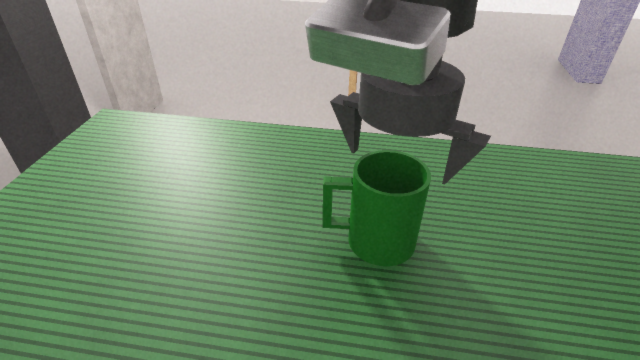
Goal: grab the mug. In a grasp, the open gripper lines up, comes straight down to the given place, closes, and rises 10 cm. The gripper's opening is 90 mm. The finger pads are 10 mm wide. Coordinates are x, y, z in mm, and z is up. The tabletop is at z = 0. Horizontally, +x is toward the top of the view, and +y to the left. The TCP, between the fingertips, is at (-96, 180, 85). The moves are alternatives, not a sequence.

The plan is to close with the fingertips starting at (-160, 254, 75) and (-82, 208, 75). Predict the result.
A finger hits the mug on the way in.

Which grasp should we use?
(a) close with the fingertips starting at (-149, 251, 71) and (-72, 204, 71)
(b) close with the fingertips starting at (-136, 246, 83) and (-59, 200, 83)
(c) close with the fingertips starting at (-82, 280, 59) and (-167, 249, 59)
(a)

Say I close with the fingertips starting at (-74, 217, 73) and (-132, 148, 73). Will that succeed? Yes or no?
Yes
